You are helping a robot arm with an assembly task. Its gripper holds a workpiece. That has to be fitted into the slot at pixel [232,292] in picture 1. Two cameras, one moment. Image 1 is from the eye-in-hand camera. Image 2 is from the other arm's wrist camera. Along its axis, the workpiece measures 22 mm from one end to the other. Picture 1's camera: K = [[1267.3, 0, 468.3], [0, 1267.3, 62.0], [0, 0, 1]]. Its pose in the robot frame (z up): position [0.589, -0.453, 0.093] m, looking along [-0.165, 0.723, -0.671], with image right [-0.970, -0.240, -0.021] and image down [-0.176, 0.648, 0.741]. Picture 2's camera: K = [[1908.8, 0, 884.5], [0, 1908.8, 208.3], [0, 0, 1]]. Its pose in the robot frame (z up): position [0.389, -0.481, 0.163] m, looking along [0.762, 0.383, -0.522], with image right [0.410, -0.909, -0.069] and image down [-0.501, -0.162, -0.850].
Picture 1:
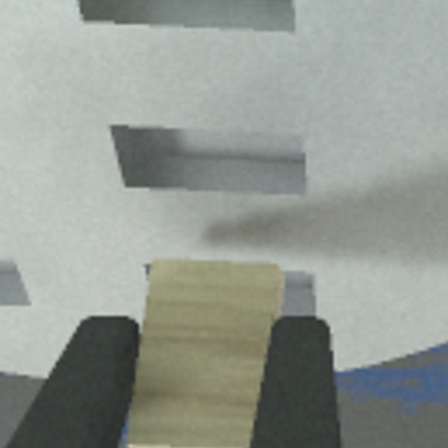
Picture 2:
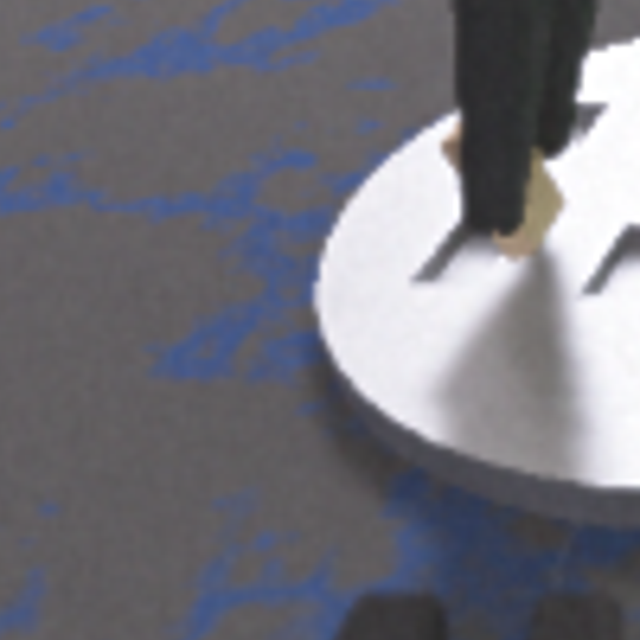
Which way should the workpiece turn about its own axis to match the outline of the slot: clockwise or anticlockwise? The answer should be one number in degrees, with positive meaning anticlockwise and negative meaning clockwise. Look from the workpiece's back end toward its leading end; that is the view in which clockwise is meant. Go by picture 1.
-3

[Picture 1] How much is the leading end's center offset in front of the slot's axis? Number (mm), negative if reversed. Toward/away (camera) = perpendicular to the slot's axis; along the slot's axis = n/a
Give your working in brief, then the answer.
Picture 1: leading end at (219, 264), slot at (232, 292)
Picture 2: leading end at (540, 233), slot at (471, 248)
Let g be the gap along the axis, d the offset away from picture 1's camera, and s the offset to the right in picture 1
s ≈ -2.2 mm
In picture 1 it looks -3.0 mm out along the axis: 0.86 g + 0.52 d = -3.0
In picture 2 it looks 10.6 mm across the axis (right is positive): -0.76 d - 0.65 s = 10.6
Solving: g = 3.8 mm, d = -12.1 mm
=> 12.1

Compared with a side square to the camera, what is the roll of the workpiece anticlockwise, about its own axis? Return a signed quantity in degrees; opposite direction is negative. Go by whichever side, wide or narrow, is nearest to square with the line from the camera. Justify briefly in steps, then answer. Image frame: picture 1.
Across its leading end, its midline runs from (157, 261) to (282, 267)
Square to the camera, that would run from (155, 259) to (282, 270)
So it's rolled about 13° anticlockwise
=> 13

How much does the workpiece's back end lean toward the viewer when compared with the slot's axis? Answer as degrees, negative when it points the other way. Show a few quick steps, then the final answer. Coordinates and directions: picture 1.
If it were straight, the workpiece would be seen about 58° from end-on
It's seen about 79° from end-on
Its back end leans 79 - 58 = 21° away from the viewer, so its leading end points toward the viewer
=> -21

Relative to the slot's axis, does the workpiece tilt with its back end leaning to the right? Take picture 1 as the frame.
Yes

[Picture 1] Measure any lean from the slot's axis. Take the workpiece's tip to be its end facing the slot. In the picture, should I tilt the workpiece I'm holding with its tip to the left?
No

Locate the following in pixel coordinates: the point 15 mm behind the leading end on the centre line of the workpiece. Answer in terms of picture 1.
(204, 394)

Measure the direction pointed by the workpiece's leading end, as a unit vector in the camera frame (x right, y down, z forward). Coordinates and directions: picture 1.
[0.05, -0.93, 0.36]

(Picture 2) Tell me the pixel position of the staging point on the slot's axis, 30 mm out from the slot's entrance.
(434, 78)

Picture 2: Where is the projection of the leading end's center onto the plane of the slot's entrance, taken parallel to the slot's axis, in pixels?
(543, 253)

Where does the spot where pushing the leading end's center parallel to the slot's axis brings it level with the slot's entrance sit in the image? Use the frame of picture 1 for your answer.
(224, 238)
